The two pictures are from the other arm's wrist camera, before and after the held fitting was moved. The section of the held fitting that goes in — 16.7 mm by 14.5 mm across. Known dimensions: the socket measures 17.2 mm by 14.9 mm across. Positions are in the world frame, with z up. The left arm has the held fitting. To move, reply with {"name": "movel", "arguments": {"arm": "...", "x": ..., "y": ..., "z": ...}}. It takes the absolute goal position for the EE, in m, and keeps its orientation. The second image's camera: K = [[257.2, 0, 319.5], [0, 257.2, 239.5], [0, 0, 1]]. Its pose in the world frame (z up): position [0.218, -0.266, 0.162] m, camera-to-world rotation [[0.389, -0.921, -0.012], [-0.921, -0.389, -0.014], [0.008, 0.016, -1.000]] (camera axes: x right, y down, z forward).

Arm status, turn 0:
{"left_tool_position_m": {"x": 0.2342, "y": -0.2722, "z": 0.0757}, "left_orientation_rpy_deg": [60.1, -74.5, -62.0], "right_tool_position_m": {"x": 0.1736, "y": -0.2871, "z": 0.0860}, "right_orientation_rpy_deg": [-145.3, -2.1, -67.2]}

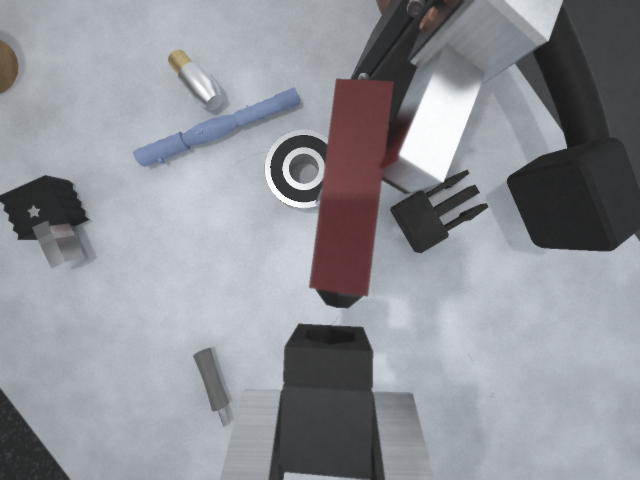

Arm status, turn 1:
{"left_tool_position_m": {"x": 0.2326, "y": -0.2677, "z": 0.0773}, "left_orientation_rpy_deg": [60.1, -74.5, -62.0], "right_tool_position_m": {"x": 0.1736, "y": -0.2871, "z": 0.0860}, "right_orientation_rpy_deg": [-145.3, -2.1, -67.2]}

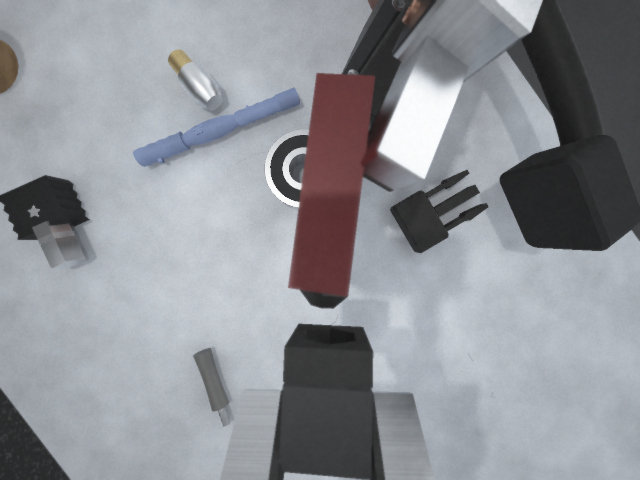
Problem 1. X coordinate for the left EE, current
0.2326
